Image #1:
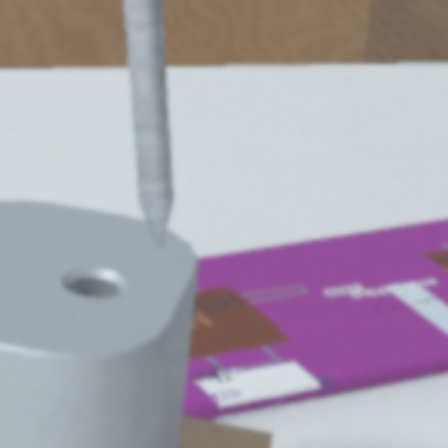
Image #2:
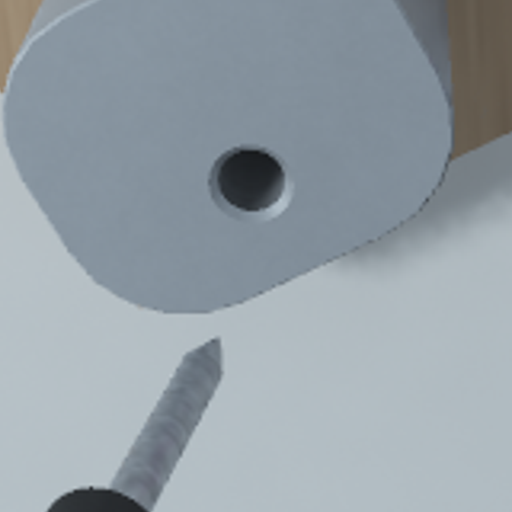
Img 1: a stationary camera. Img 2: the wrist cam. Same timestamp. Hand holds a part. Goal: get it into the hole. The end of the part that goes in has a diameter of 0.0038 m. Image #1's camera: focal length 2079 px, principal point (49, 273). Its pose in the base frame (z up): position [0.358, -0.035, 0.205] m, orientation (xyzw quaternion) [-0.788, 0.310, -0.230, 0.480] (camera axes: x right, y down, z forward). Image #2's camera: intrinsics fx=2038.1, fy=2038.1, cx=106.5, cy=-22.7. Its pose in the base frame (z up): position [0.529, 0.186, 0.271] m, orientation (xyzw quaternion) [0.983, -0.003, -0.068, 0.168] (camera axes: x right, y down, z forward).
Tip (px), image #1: (159, 247)
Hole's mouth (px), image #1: (94, 282)
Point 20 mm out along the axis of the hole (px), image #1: (108, 119)
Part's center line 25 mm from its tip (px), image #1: (145, 35)
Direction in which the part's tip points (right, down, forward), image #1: [0.08, 0.86, 0.51]
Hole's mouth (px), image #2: (251, 184)
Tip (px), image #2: (218, 340)
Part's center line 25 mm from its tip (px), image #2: (139, 482)
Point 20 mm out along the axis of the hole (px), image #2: (234, 288)
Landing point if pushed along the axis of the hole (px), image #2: (226, 290)
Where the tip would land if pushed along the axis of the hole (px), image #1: (152, 323)
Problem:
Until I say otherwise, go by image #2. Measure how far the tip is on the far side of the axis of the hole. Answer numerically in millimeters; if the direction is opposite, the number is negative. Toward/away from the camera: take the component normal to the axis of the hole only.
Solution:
11
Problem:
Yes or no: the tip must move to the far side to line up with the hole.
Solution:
No
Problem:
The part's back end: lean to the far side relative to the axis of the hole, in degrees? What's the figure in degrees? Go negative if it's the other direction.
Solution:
-1
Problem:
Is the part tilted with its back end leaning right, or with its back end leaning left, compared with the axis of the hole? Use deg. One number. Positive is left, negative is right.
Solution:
10
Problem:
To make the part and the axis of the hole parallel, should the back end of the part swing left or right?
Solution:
Right
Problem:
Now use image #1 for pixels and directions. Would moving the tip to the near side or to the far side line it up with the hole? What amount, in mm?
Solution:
Far side, 9 mm
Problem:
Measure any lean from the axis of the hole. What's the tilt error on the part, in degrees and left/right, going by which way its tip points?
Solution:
8° right
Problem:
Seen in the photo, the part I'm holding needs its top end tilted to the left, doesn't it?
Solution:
No
